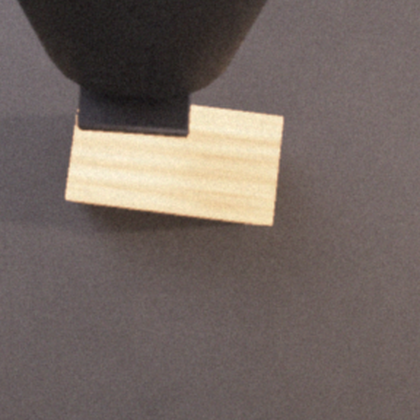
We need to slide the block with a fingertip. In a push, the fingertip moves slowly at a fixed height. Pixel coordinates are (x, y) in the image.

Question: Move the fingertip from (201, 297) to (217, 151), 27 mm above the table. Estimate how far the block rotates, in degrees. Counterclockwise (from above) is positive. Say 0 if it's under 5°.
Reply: 42
